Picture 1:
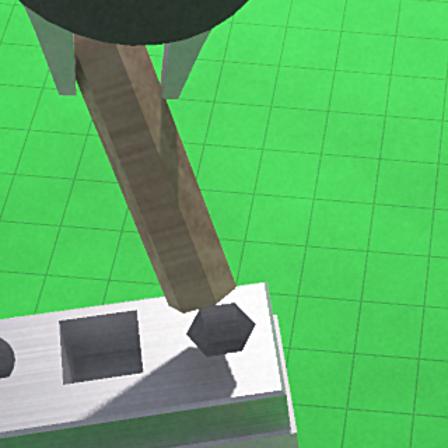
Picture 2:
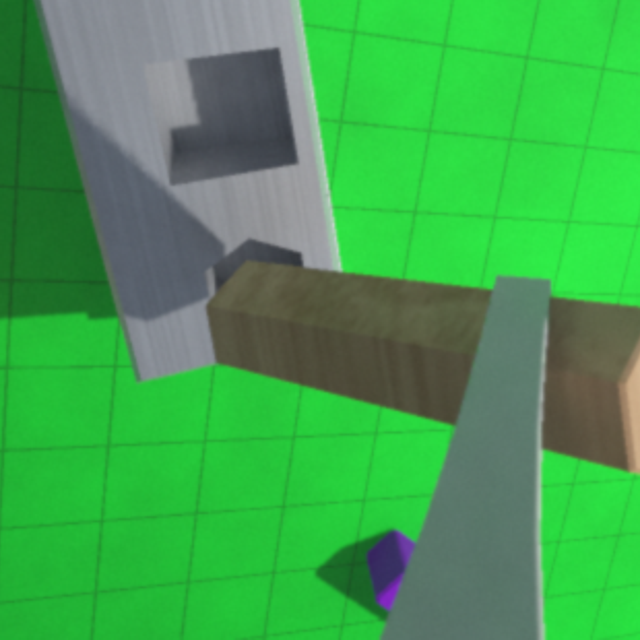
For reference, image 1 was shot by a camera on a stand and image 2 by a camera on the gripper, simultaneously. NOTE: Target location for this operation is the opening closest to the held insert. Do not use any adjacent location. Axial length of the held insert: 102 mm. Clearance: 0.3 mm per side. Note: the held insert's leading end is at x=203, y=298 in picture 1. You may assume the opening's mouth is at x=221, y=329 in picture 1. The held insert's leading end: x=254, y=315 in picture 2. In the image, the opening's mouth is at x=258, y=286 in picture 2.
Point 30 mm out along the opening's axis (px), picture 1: x=210, y=278
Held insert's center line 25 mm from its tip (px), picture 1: x=177, y=231
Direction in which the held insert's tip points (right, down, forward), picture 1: [0.26, 0.84, 0.47]
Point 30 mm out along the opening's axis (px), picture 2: x=265, y=351
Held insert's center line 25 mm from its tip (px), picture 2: x=326, y=329
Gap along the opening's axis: 21.1 mm
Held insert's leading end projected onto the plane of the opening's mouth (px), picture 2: x=251, y=273
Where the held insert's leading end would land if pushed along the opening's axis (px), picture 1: x=210, y=333

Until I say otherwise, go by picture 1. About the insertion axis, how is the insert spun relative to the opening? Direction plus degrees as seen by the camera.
CW 4°

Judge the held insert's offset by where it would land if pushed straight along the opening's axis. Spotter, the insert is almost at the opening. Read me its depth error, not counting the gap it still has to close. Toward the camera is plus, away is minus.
+0.8 mm

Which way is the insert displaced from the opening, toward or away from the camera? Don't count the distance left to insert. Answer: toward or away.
toward

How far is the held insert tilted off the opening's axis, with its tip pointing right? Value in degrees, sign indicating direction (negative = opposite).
9

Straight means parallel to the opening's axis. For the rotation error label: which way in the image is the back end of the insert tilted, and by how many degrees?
Left, 9°

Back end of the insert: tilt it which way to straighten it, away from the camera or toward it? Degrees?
Toward the camera, 34°

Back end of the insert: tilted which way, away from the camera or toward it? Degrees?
Away from the camera, 34°
